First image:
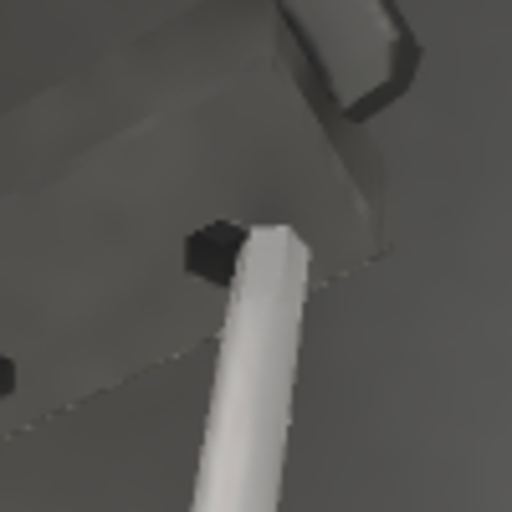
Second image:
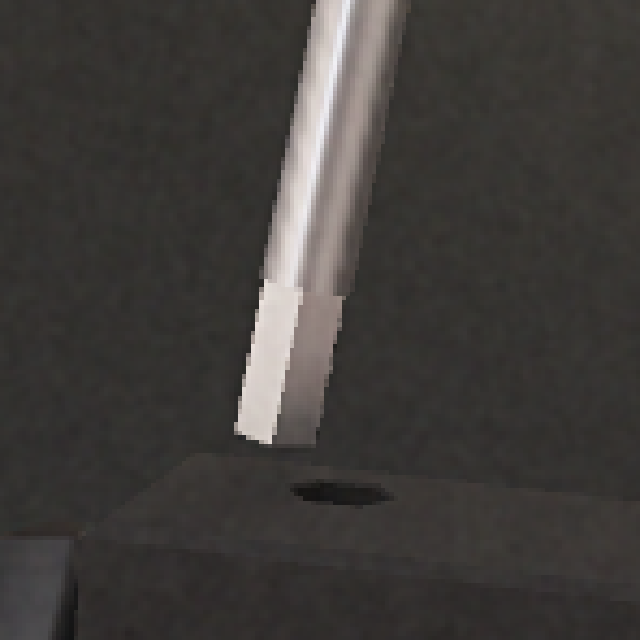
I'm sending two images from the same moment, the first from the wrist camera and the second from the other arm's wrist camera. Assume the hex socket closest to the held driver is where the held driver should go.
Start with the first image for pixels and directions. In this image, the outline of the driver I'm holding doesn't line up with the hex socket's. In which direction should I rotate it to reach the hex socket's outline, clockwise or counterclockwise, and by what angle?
Counterclockwise, 22°.
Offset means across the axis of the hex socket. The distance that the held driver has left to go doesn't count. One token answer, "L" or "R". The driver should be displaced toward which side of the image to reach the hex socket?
L
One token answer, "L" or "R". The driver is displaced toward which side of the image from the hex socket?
R
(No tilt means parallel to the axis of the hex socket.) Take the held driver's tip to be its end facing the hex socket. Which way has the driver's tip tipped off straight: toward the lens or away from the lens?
Toward the lens, by 3°.
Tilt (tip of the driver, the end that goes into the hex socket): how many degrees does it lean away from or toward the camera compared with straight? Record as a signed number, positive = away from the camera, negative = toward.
-3°
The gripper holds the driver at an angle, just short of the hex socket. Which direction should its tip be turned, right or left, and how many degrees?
Left, 6 degrees
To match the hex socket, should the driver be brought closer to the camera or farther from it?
Farther
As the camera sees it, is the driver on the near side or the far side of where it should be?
the near side
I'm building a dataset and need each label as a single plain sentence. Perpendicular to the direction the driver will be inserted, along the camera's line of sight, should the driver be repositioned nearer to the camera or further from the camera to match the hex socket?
It should be repositioned further from the camera.
